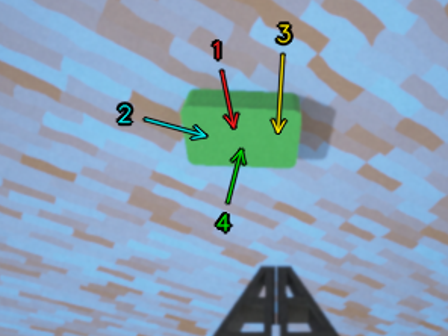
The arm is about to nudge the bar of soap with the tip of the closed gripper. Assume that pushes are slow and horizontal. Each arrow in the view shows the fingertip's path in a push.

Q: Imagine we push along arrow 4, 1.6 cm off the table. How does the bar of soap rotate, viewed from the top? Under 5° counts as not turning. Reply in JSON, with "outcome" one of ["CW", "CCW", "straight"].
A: {"outcome": "straight"}
